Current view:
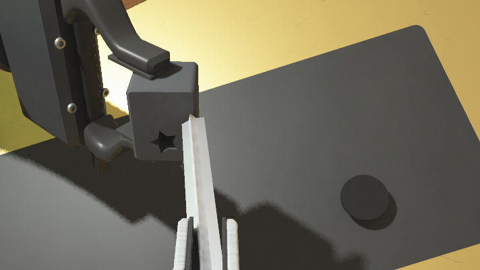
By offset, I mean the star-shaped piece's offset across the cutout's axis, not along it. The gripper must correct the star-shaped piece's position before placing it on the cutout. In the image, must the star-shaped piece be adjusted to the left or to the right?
To the left

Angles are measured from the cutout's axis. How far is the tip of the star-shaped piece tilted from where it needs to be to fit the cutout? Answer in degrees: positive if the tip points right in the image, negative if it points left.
-5°

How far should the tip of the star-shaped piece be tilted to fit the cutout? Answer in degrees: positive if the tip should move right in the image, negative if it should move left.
+5°

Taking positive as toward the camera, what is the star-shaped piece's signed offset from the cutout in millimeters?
+13 mm
